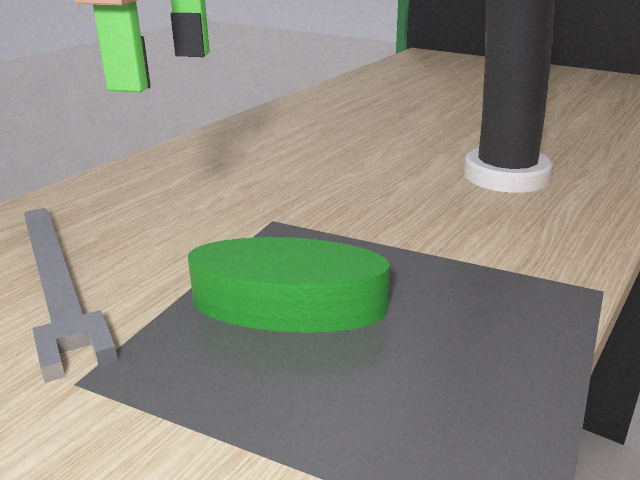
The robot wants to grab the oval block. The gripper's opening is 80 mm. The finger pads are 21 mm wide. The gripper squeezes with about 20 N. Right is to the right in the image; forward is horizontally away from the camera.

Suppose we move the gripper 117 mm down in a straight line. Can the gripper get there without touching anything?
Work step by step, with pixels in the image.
Path of the gripper's tip: [164, 70] to [184, 235]
Height above the table: 171 mm to 53 mm
Nothing is in the way.
Answer: Yes
